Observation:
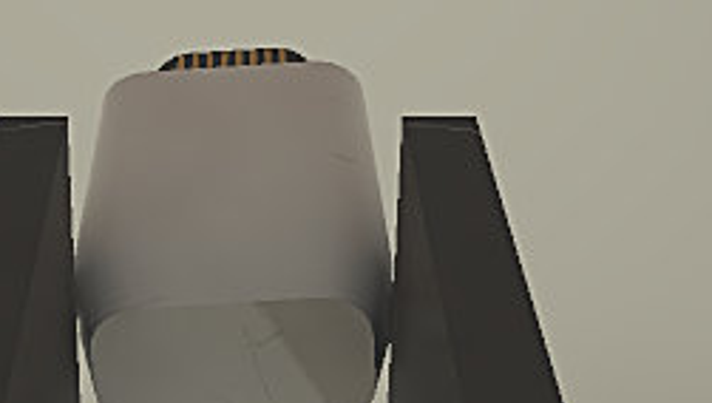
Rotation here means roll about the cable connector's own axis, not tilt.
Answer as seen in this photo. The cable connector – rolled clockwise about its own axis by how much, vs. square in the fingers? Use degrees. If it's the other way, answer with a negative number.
-4.3
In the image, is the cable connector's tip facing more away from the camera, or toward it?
away
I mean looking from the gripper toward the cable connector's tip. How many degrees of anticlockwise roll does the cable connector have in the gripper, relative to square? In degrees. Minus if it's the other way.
+4.3
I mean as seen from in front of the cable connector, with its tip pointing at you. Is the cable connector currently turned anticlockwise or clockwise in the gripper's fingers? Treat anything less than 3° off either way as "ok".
clockwise
